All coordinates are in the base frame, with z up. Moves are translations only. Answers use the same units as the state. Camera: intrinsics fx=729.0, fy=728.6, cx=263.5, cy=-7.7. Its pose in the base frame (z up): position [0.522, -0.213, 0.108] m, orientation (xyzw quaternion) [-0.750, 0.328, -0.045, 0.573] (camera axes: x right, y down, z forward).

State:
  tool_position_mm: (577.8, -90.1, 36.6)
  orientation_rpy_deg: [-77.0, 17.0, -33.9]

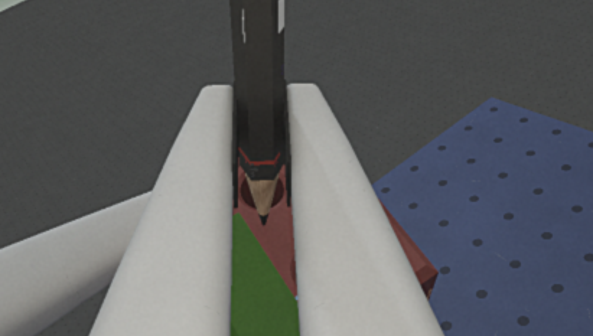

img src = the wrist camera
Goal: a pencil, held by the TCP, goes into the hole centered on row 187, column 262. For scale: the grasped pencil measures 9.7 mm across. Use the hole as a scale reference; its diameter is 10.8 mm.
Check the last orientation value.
[-77.0, 17.0, -33.9]
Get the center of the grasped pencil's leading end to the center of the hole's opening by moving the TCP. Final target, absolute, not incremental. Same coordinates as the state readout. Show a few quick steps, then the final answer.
Now at (577.8, -90.1, 36.6)
Move by (5.9, 7.3, 3.4)
x: 577.8 + 5.9 = 583.7
y: -90.1 + 7.3 = -82.8
z: 36.6 + 3.4 = 40.0
Answer: (583.7, -82.8, 40.0)
